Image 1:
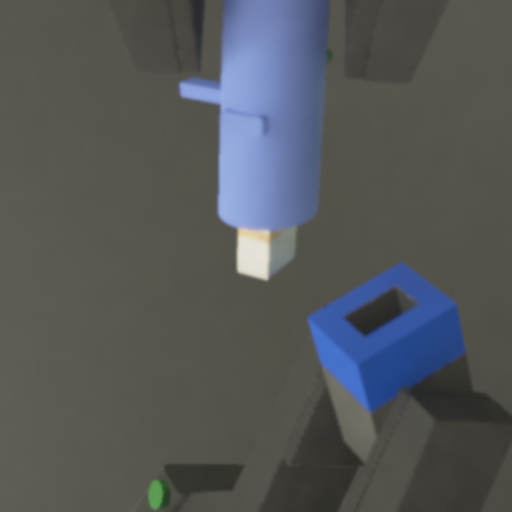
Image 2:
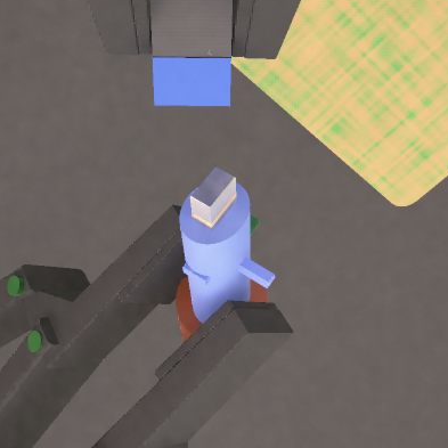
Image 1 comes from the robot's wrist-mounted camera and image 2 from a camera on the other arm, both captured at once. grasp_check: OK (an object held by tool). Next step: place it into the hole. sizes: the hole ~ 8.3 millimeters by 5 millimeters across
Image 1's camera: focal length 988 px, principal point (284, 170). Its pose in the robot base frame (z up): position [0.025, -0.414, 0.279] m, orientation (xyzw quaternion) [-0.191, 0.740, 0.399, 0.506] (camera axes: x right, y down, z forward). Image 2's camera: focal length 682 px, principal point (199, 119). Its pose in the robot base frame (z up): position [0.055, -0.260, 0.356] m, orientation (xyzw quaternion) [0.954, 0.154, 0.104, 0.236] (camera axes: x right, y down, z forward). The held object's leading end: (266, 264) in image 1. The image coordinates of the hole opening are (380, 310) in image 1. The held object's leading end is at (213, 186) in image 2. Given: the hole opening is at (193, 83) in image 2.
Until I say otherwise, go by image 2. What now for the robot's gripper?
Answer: Tilt the object's back end 3° left and 20° toward the camera, pivoting on its leading end. Roll it 35° clockwise, as seen from its back end. Shift the object 3.2 mm left and 11.8 mm away from the camera. Then push it straight in.

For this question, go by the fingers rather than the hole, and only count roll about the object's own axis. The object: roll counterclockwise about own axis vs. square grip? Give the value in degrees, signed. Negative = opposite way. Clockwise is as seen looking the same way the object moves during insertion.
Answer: -27
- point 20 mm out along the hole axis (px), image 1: (349, 183)
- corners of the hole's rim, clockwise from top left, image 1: (343, 317), (395, 286), (418, 304), (364, 336)
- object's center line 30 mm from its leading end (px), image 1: (276, 17)
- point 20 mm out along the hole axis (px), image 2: (194, 180)
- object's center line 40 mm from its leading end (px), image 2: (221, 295)
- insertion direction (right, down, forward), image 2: [0.00, -0.86, -0.51]
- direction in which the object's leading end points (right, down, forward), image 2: [-0.06, -0.64, -0.77]
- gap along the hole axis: 12.7 mm
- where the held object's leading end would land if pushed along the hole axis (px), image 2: (213, 119)
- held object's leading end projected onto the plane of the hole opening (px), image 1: (290, 342)

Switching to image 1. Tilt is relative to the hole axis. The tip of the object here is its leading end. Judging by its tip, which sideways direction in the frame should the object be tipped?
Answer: Right

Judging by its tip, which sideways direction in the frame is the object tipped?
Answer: Left
